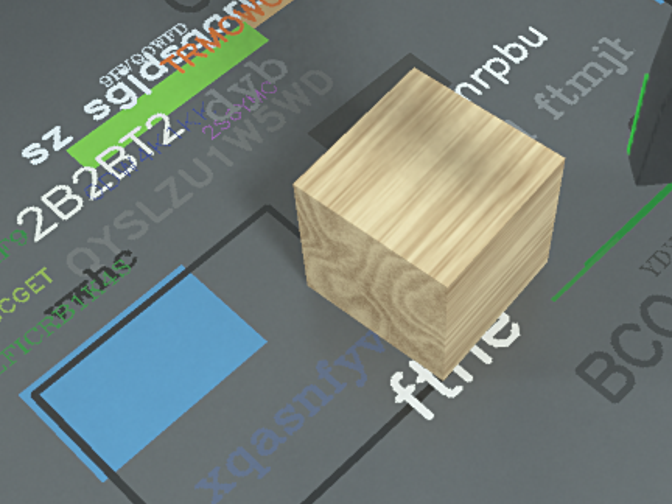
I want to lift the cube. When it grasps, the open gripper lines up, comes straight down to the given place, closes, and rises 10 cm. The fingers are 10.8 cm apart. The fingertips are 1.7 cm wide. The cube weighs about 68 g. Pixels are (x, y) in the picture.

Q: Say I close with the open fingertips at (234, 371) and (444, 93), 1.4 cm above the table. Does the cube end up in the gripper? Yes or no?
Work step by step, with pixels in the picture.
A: Way in: clear.
The fingers overlap it by 3.4 cm from their tips.
Width at the pads: 4.8 cm
Once gripped, the pads press on it head-on.
Weight: about 68 g
Center of mass: (428, 225), 2.2 cm horizontally from the middle of where it's gripped
The pads can hold that.
Answer: Yes
